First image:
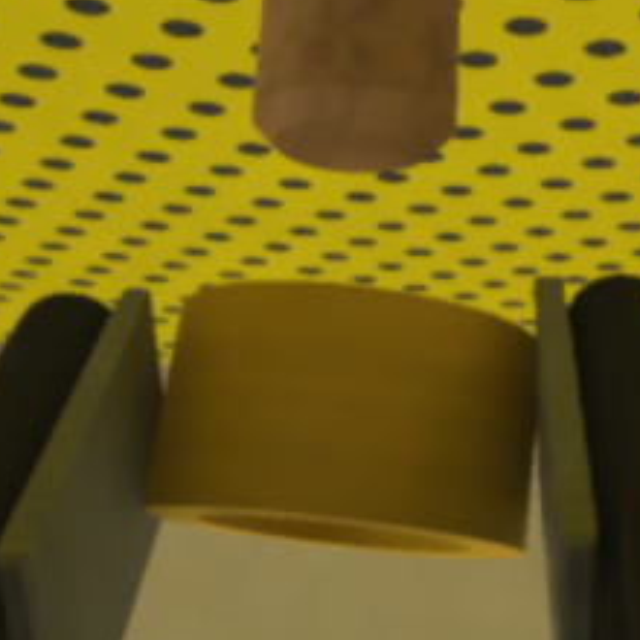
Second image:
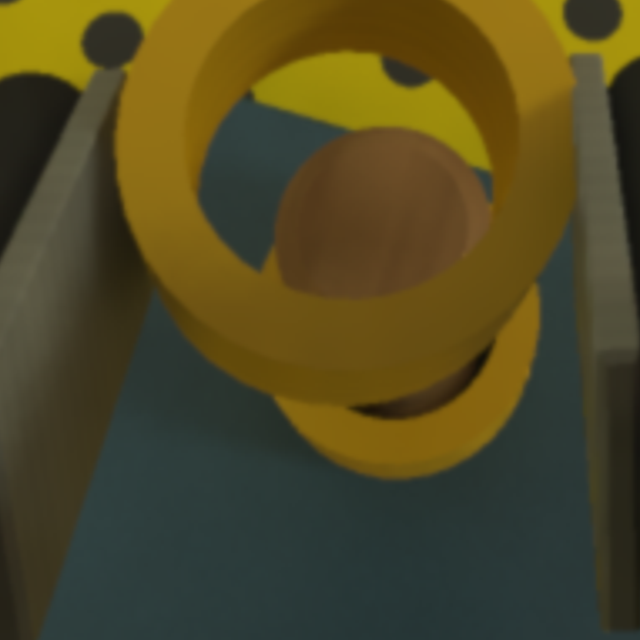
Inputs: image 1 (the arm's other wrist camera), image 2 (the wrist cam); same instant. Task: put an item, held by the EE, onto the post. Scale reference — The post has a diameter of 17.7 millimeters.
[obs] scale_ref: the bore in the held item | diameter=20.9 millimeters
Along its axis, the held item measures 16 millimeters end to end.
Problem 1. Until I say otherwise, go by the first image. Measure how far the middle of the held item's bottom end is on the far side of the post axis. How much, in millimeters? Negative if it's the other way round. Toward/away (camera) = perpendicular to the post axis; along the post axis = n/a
-1
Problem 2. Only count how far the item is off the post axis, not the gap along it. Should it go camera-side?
No.
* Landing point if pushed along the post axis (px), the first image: (374, 142)
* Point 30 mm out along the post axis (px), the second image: (364, 118)
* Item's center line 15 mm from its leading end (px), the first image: (336, 523)
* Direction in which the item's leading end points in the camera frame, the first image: [0.10, -0.91, 0.40]
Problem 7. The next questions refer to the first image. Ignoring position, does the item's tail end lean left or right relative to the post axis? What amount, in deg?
Left, 5°
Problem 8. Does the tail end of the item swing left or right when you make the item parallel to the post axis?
Right
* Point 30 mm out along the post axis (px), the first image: (330, 512)
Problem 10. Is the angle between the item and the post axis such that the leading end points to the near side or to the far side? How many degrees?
Near side, 1°
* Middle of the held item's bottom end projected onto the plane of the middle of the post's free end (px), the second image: (358, 241)
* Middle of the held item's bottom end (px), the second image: (347, 191)
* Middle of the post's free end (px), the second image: (382, 226)
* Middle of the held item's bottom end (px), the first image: (363, 328)
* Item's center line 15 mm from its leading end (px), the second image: (353, 131)
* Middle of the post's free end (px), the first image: (353, 146)
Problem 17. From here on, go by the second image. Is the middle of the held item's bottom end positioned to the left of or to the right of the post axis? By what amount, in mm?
Left, 2 mm
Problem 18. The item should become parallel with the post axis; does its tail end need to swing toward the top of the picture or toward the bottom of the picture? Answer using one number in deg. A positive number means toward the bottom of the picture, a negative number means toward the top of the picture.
0
